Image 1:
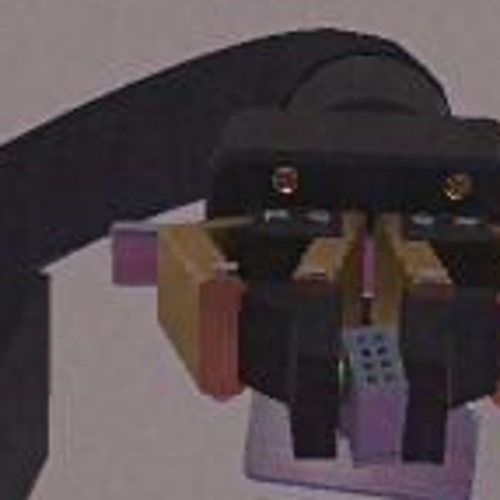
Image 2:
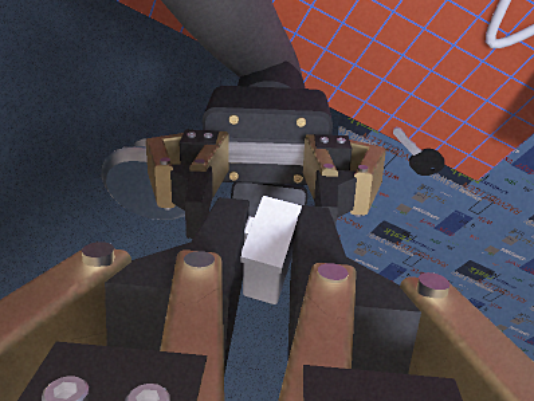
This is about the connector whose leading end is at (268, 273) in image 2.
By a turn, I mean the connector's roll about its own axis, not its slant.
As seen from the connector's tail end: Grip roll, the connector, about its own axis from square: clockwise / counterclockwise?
clockwise
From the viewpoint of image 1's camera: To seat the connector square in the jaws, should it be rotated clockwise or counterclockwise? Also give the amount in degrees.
clockwise, 12°
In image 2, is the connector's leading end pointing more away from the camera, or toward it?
away
